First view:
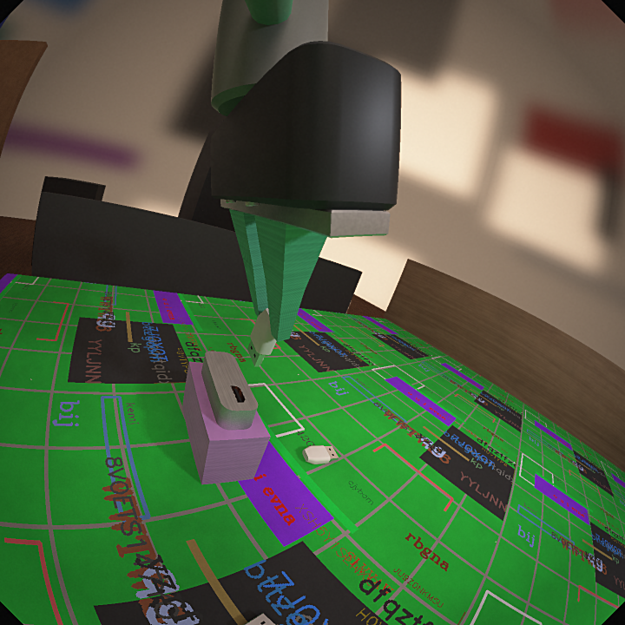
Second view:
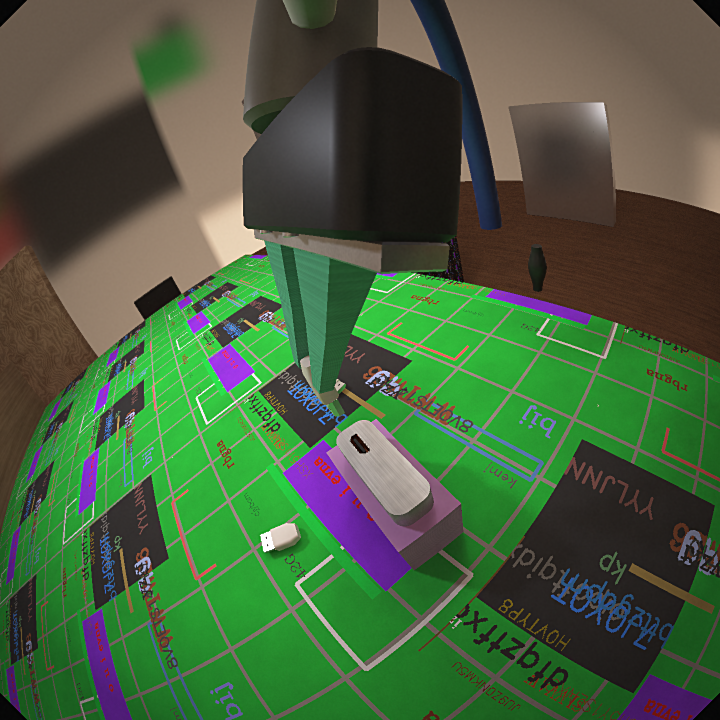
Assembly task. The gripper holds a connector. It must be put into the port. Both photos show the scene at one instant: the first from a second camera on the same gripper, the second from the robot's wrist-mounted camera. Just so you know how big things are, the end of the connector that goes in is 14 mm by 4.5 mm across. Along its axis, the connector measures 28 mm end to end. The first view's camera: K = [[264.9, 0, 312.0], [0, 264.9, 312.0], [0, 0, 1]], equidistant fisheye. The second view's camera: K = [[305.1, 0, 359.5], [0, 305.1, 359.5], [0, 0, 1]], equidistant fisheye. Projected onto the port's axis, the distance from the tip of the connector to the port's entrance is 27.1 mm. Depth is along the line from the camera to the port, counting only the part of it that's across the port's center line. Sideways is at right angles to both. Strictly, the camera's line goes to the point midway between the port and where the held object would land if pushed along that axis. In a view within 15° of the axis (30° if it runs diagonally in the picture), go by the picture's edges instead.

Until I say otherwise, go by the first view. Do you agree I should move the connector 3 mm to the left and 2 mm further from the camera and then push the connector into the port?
Not yet. Tilt the connector's back end 4.2° to the left and 7.8° further from the camera, pivoting on its leading end. Then make that move, and push it straight in.
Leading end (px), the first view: (254, 358)
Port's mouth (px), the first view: (238, 393)
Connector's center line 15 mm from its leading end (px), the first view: (263, 335)
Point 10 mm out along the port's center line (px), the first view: (242, 380)
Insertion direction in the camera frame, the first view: [-0.35, 0.90, 0.25]
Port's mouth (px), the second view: (358, 444)
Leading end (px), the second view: (335, 409)
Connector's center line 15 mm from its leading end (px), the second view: (321, 384)
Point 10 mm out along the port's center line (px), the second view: (352, 433)
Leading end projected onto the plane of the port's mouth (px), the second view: (353, 442)
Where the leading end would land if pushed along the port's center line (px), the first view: (242, 397)
